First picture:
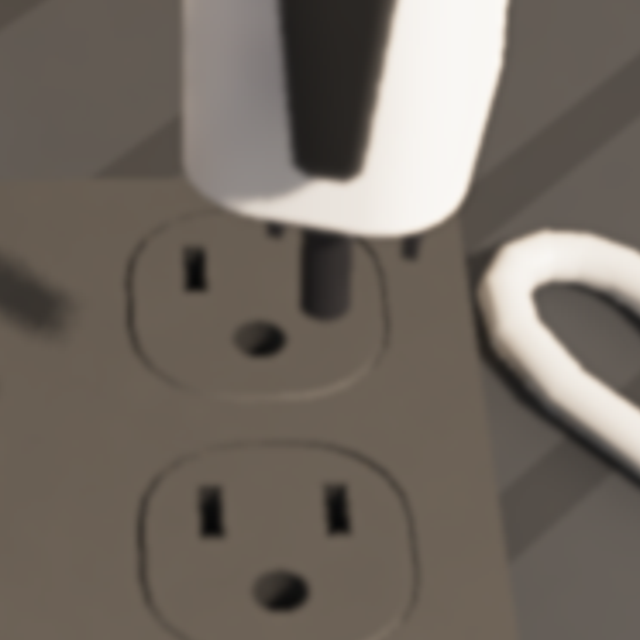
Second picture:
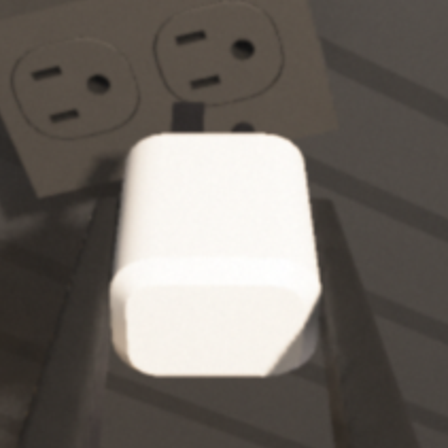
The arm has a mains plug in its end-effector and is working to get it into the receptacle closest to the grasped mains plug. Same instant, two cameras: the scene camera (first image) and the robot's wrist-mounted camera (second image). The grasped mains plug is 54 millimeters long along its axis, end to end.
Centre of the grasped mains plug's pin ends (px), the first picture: (337, 265)
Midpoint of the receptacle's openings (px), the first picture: (277, 547)
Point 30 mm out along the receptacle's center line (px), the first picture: (288, 328)
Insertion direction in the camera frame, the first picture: [-0.05, 0.70, 0.71]
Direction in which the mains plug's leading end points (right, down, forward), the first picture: [-0.03, 0.71, 0.71]
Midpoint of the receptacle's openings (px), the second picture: (218, 55)
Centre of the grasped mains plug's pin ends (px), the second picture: (214, 130)
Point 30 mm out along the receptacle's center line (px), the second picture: (220, 125)
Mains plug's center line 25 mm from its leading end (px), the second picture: (214, 209)
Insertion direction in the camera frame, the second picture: [0.00, -0.48, 0.88]
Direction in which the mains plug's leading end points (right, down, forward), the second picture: [0.00, -0.49, 0.87]
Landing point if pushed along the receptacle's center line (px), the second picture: (213, 40)
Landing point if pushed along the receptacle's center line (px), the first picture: (319, 545)
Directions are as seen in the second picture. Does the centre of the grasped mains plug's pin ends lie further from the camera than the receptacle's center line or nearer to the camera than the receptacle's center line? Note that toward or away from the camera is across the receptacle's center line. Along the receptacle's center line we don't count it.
Nearer
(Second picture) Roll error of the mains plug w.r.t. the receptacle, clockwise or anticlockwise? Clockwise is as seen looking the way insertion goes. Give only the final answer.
Clockwise
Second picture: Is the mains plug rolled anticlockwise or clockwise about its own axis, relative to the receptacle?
Clockwise
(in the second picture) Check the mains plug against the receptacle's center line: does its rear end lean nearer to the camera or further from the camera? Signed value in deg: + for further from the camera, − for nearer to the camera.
1
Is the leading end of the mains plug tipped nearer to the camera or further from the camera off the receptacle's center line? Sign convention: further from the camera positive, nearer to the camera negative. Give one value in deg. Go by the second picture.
-1
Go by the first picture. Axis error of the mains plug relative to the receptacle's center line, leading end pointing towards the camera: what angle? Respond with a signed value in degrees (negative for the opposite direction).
0
